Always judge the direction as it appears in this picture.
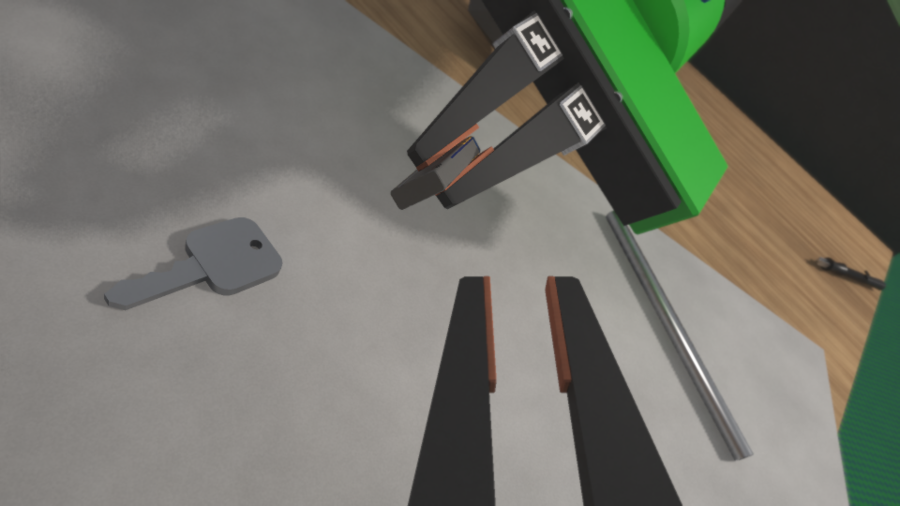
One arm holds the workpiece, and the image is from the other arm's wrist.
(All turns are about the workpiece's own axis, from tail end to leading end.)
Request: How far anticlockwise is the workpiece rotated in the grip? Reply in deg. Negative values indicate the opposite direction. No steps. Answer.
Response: -7
